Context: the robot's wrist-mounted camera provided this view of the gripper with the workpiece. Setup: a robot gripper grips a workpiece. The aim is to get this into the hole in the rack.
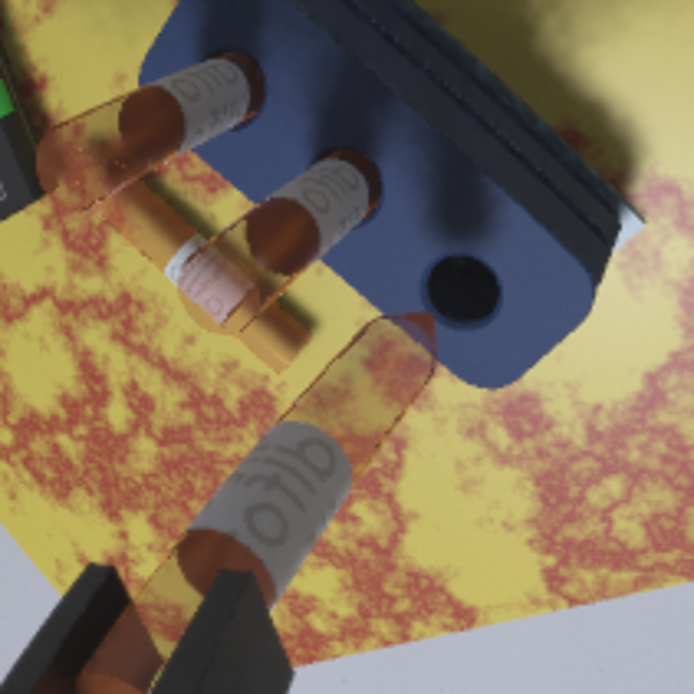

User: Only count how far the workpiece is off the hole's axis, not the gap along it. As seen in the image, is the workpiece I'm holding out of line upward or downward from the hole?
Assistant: upward
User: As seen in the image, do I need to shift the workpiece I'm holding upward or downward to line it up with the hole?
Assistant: downward
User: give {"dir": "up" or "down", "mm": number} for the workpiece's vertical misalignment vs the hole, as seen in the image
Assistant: {"dir": "up", "mm": 4.4}
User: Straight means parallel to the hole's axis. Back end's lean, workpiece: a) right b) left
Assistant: b
